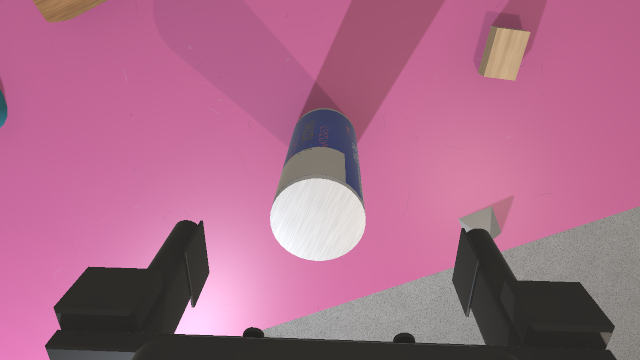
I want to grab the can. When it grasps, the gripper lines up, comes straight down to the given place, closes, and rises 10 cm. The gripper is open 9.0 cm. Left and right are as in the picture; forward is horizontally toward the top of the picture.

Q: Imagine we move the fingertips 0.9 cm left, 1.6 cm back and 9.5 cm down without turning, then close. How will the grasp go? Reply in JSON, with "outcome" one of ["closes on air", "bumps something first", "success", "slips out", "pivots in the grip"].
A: {"outcome": "success"}
